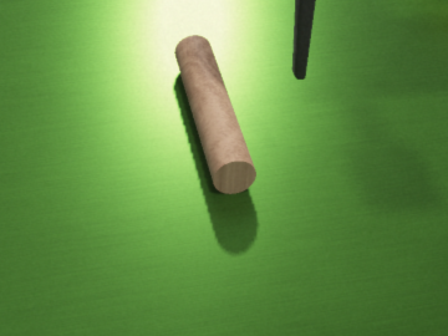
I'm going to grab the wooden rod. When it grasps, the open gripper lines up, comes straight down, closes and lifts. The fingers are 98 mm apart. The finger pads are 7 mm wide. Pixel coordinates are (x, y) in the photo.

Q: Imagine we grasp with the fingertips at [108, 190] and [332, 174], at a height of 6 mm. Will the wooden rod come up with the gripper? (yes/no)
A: yes
